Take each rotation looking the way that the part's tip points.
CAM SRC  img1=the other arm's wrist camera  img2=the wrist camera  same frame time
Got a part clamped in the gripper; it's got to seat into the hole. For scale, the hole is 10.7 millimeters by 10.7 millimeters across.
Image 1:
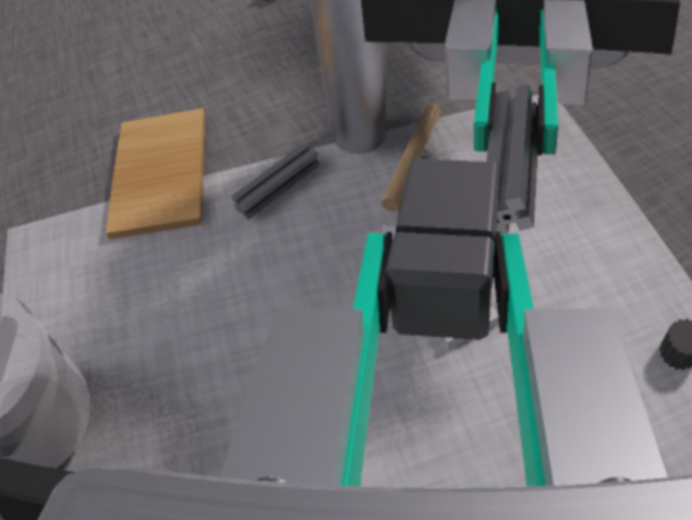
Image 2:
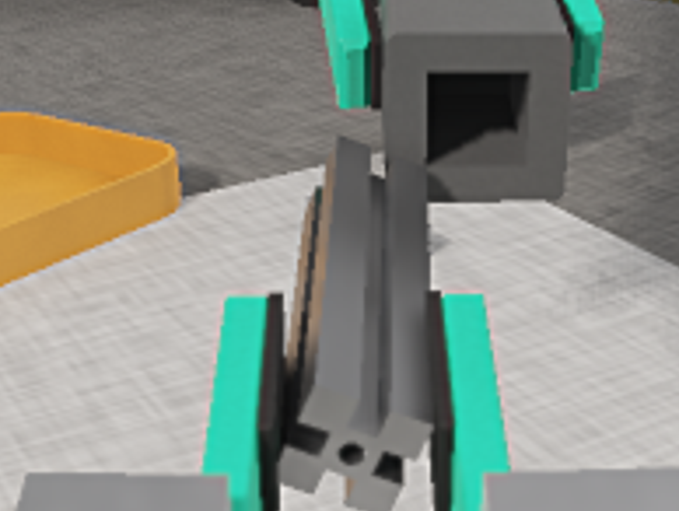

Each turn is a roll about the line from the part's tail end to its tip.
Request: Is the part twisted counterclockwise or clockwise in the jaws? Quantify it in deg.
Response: clockwise, 22°
